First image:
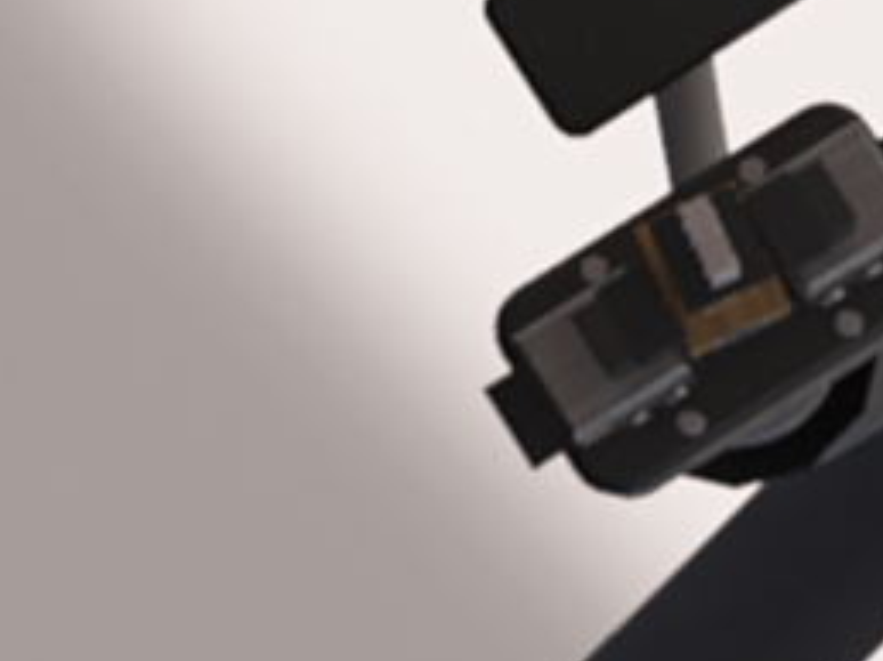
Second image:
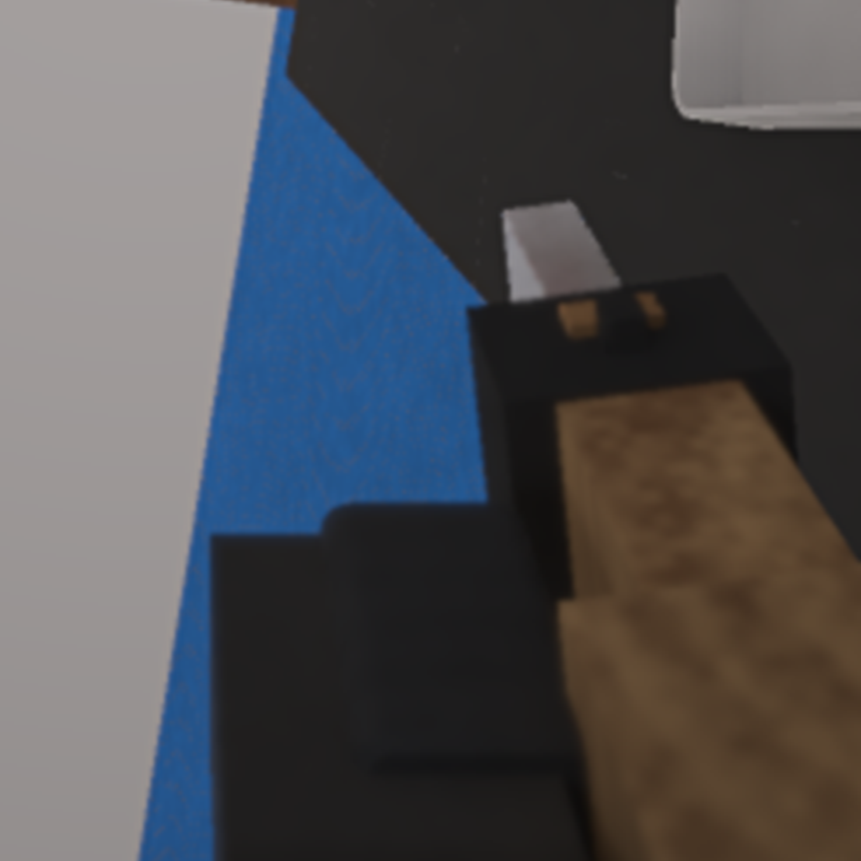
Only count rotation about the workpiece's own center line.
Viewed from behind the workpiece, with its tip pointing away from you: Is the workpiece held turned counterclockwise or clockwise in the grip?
Counterclockwise

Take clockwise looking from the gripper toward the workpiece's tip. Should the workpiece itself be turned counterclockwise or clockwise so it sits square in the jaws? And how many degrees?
7.4° clockwise

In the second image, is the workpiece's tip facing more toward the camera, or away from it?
Away
